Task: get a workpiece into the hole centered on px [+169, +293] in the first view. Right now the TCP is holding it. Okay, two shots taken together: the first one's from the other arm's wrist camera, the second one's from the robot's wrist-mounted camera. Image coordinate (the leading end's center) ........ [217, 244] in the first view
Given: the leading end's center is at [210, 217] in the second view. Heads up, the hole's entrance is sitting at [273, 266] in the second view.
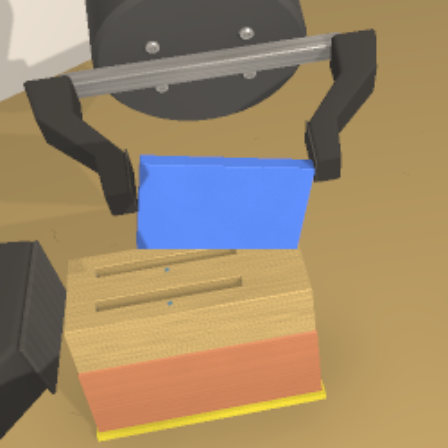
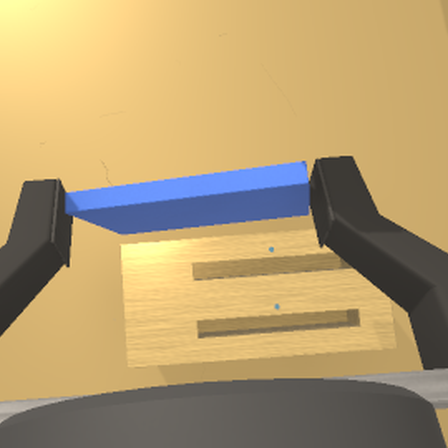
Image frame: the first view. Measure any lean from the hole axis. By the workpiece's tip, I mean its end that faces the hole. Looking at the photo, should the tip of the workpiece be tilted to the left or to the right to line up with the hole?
To the right.
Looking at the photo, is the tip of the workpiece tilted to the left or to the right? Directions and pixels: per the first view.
To the left.
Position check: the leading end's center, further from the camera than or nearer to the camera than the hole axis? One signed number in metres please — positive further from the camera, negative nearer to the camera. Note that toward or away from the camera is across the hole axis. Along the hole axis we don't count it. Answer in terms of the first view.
-0.0184
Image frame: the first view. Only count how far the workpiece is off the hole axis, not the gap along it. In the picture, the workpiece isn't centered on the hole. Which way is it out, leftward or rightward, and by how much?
Rightward, 22.5 mm
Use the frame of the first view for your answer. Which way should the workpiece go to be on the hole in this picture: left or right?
left
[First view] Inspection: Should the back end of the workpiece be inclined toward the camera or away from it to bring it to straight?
The back end should be inclined 6.7° away from the camera.
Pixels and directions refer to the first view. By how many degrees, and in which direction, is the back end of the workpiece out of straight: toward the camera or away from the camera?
6.7°, toward the camera
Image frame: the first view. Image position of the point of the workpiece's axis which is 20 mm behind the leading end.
[223, 204]
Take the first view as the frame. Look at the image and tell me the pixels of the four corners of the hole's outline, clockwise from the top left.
[95, 301], [240, 275], [242, 285], [95, 311]
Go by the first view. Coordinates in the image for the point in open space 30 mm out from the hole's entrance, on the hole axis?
[155, 236]
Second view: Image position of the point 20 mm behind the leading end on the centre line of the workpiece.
[196, 204]
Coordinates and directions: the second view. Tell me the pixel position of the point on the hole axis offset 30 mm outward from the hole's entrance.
[288, 266]
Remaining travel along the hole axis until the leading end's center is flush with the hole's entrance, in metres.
0.0346 m
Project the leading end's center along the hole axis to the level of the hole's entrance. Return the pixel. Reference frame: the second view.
[207, 225]
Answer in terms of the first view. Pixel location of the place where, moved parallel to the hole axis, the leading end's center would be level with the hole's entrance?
[230, 311]
